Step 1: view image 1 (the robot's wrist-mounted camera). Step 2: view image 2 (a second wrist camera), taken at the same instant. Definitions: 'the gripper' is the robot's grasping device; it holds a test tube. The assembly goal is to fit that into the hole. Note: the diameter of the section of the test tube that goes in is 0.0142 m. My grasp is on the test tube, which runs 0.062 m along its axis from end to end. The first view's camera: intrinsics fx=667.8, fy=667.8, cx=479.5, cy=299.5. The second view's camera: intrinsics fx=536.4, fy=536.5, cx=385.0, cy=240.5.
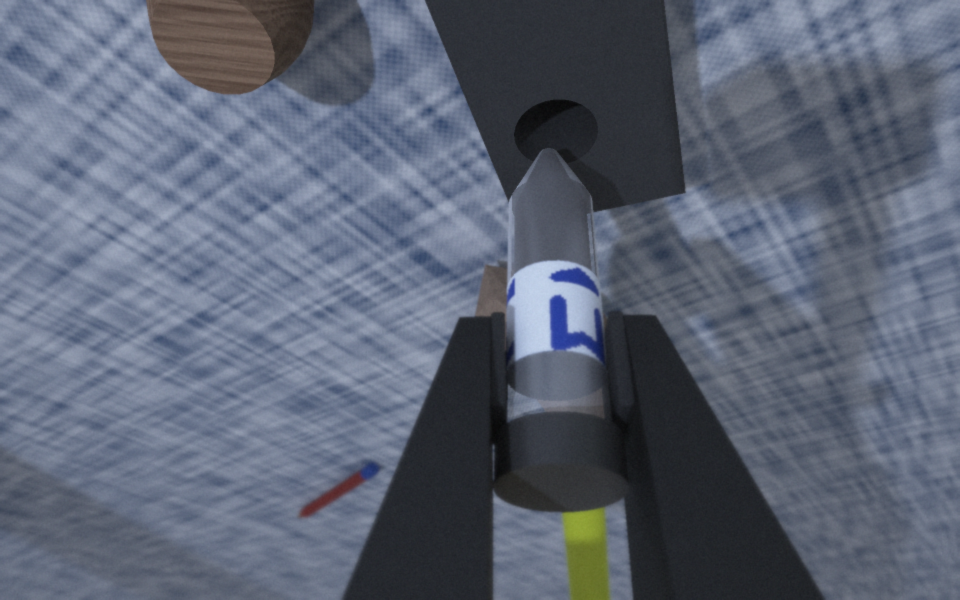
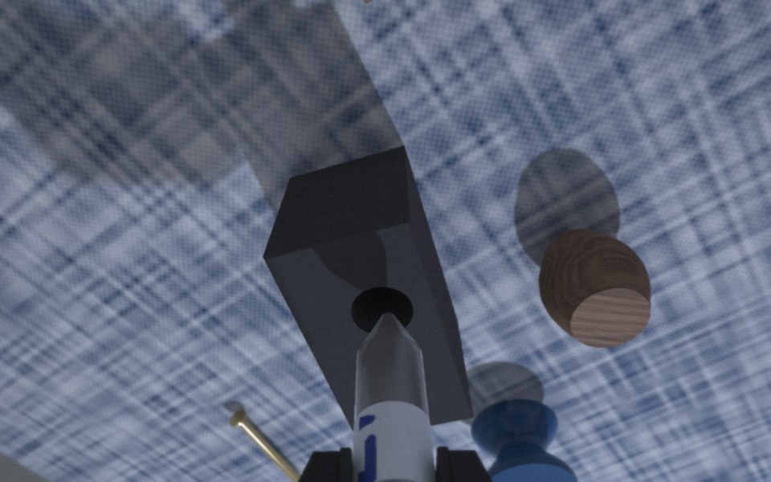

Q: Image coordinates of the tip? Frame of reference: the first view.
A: [548, 155]
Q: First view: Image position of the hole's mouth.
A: [555, 134]
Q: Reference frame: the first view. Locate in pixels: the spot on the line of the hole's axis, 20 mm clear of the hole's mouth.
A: [562, 213]
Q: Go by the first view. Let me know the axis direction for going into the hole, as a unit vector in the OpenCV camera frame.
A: [0.01, -0.81, 0.59]
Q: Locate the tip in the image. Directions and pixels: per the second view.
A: [388, 318]
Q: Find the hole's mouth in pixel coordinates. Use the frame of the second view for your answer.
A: [382, 311]
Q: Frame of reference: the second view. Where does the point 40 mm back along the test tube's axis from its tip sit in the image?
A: [393, 472]
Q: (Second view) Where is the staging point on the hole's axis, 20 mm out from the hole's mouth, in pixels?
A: [381, 373]
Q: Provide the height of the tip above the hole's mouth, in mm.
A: 4.2 mm
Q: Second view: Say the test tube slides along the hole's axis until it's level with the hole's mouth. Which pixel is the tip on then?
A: [388, 307]
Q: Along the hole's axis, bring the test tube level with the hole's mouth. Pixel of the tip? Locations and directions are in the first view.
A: [547, 140]
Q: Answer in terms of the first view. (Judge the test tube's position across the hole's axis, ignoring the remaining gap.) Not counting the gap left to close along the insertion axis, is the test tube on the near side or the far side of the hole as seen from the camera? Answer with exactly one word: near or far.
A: far
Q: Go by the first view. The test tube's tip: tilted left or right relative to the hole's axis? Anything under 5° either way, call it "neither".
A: neither
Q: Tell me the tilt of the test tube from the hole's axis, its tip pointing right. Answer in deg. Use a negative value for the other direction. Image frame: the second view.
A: -1
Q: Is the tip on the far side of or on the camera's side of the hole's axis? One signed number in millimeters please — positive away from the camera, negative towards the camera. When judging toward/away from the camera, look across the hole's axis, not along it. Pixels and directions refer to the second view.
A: -1.4
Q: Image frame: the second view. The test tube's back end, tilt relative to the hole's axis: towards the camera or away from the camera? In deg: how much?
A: 0°
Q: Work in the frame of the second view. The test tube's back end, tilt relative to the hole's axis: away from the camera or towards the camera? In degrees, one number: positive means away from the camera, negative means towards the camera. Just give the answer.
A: 0
